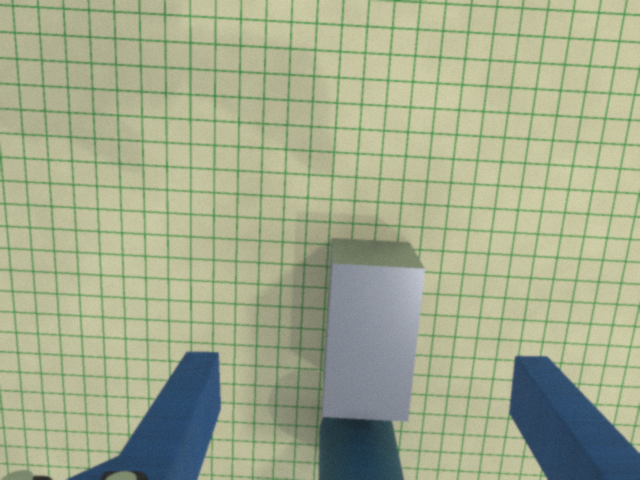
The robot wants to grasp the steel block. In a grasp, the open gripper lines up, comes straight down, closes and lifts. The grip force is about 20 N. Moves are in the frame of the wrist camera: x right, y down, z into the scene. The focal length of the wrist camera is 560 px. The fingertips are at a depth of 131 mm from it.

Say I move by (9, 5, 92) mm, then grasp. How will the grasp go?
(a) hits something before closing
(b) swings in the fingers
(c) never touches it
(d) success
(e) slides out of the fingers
d

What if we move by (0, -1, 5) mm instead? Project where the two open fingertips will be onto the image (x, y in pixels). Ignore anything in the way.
(224, 372) and (504, 375)
